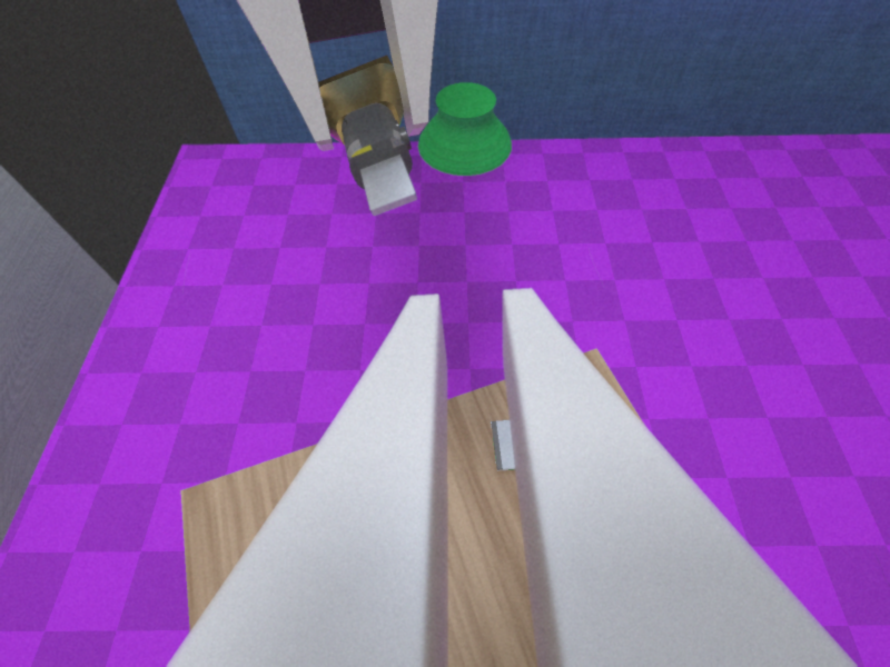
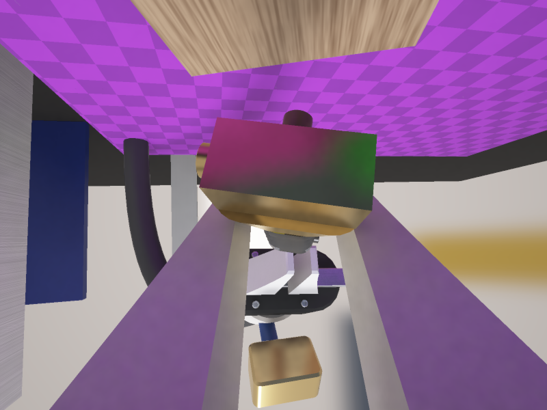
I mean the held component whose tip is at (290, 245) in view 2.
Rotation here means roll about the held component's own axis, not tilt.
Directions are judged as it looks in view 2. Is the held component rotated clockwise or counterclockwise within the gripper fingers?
Clockwise
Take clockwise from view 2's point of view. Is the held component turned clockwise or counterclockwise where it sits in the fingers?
Clockwise
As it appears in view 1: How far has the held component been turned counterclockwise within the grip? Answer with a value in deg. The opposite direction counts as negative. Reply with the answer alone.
11.5
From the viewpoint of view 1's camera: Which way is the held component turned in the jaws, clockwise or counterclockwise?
Counterclockwise
